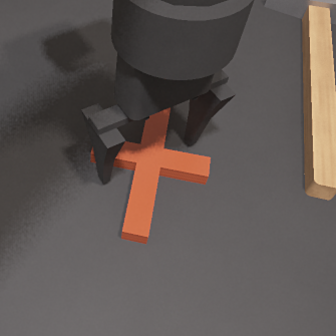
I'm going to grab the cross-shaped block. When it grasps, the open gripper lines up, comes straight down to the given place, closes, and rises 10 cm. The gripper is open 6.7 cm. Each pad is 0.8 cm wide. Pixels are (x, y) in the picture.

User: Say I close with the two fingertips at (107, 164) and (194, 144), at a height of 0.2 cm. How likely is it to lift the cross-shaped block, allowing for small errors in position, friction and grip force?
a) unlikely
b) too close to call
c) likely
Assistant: b
